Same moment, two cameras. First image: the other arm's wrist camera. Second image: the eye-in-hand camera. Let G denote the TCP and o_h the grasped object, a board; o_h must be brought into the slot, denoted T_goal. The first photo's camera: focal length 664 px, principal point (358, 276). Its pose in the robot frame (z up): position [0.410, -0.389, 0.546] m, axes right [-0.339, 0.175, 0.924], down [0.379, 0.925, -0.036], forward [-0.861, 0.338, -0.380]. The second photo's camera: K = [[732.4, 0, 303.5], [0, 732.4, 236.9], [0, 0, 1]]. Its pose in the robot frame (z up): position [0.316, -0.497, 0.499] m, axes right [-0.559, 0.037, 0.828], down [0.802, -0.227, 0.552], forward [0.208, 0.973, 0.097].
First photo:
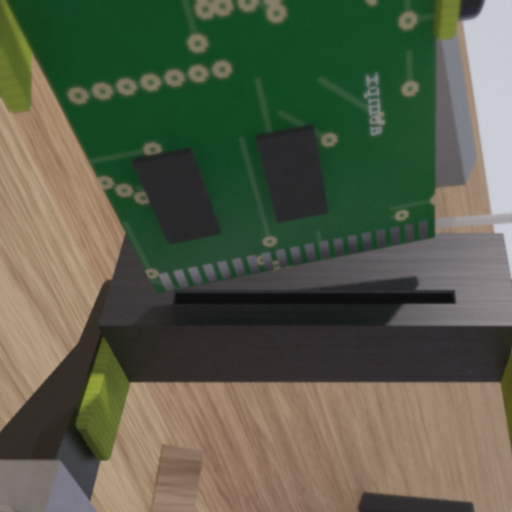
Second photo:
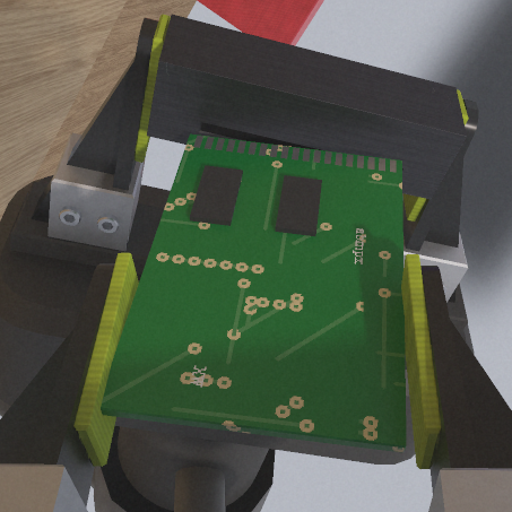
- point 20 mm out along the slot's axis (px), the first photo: (304, 197)
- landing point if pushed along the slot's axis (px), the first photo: (299, 279)

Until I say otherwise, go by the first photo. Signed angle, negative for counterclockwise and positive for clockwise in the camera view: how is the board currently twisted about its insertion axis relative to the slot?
-11°

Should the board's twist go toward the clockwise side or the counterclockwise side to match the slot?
clockwise
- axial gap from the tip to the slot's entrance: 4.1 mm
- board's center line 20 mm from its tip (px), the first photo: (270, 151)

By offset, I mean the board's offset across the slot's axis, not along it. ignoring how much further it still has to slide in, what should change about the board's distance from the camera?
make it closer

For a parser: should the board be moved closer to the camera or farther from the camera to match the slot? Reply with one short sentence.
It should be moved closer to the camera.

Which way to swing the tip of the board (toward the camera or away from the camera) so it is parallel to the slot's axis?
away
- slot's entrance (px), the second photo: (303, 150)

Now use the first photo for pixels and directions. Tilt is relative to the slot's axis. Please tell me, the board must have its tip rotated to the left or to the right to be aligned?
To the left.

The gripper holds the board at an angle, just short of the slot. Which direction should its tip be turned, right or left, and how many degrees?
Left, 5 degrees
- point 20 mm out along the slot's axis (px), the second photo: (301, 224)

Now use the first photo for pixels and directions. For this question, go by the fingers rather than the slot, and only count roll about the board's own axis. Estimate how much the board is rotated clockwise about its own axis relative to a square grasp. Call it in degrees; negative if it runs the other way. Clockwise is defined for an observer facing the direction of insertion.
5
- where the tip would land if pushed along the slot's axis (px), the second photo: (296, 136)
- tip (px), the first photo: (297, 262)
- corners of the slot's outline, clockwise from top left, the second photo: (201, 123), (401, 169), (398, 176), (200, 131)
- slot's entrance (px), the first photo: (313, 297)

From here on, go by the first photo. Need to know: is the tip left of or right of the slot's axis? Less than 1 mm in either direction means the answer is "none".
left
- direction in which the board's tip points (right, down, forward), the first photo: [0.08, 0.63, 0.77]
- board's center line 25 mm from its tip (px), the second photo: (281, 242)
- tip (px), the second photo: (295, 150)

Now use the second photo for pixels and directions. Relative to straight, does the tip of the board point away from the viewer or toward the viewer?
away
